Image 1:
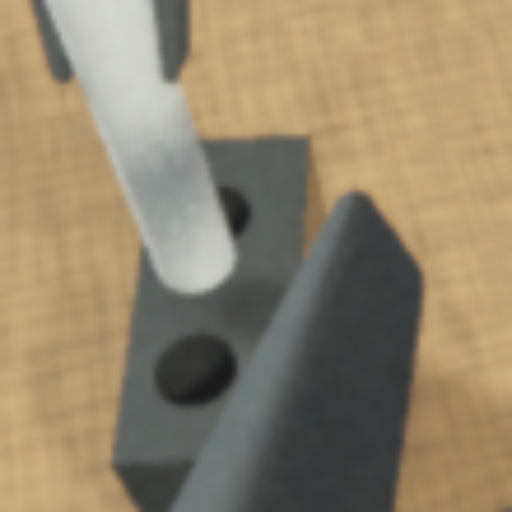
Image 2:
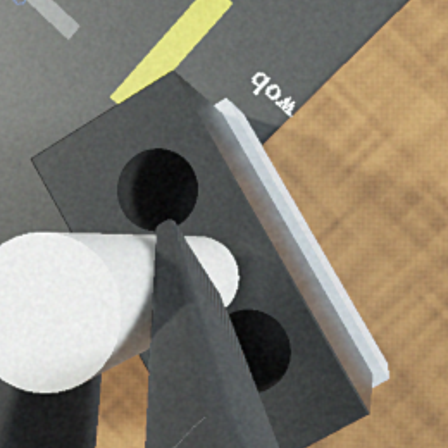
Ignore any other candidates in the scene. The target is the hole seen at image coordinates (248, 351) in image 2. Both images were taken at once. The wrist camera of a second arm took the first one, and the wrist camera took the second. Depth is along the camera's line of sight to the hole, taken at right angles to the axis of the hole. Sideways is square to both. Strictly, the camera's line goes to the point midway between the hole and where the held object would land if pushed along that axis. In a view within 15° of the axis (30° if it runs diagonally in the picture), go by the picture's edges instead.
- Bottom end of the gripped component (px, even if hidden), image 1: (196, 262)
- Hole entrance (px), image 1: (212, 216)
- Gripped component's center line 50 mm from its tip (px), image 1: (147, 127)
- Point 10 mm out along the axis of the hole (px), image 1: (205, 193)
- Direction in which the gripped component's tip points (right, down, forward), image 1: [-0.01, 0.61, 0.79]
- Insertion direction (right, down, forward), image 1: [-0.02, 0.60, 0.80]
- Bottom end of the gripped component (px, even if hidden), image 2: (198, 277)
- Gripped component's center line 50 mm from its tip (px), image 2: (152, 287)
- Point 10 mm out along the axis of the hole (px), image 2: (242, 355)
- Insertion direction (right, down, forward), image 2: [0.21, -0.02, 0.98]
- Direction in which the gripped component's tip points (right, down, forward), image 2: [0.19, -0.03, 0.98]
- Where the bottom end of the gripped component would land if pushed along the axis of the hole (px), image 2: (206, 276)
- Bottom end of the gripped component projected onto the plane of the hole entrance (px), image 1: (204, 284)

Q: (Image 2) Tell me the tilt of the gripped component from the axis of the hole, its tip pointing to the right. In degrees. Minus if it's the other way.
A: -1.3

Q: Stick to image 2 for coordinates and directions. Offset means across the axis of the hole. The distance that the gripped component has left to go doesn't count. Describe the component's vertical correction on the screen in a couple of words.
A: Move it down

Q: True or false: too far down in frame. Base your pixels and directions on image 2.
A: False

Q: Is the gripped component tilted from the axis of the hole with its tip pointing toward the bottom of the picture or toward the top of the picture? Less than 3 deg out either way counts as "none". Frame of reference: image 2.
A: none
